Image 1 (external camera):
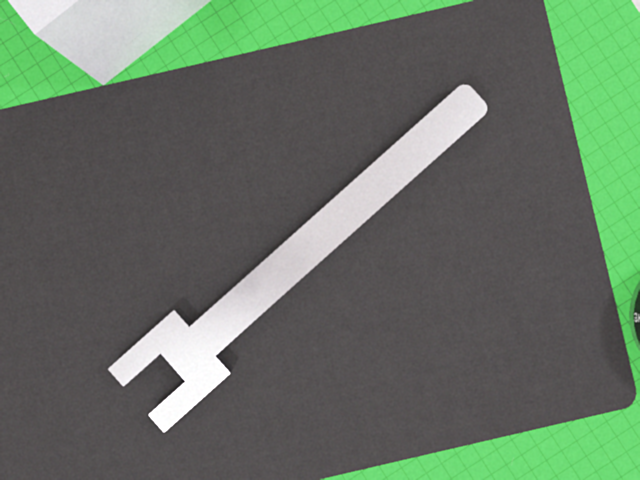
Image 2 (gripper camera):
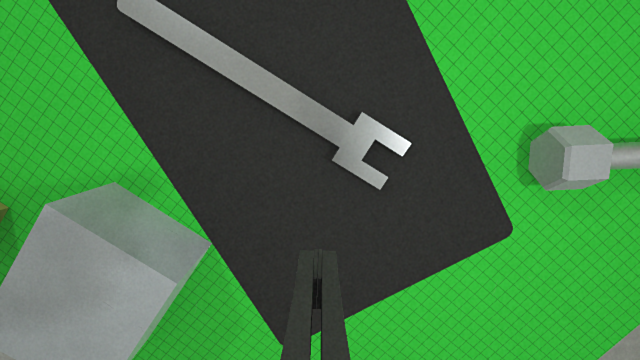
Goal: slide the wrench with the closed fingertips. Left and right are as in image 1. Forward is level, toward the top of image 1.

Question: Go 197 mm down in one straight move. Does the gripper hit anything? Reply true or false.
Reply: true
